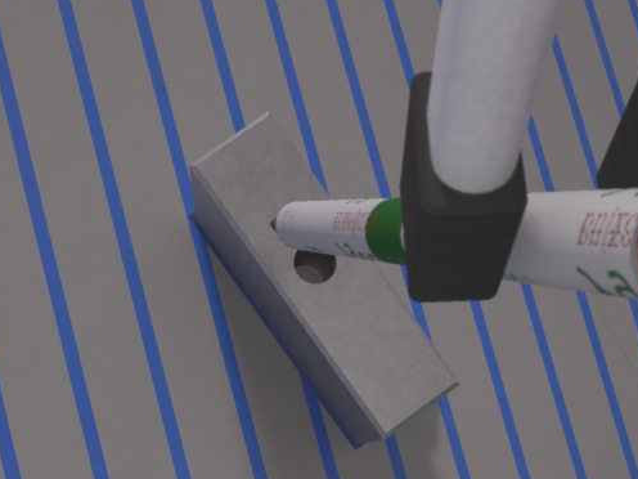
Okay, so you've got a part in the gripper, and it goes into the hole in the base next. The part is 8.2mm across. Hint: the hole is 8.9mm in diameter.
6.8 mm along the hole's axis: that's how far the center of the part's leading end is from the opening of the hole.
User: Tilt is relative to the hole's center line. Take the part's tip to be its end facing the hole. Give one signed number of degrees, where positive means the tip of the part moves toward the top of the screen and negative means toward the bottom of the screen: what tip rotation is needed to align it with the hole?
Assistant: -15.1
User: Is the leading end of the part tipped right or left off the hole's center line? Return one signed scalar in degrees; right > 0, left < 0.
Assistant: -11.0
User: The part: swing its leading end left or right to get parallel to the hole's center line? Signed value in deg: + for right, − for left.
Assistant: +11.0
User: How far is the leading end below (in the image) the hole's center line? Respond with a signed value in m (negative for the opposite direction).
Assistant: -0.0058
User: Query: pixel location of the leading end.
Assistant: (271, 224)
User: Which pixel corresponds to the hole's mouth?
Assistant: (315, 262)
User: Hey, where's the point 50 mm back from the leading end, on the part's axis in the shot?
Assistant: (354, 228)
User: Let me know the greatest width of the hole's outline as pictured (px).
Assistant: 43 px
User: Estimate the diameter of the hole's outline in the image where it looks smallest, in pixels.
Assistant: 42 px
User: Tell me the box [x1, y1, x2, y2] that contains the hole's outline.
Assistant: [293, 241, 336, 284]
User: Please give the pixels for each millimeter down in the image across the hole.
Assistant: 4.9
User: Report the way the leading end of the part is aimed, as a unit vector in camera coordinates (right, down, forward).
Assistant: [-0.29, -0.27, 0.92]
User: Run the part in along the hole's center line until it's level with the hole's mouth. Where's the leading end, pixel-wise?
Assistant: (269, 233)
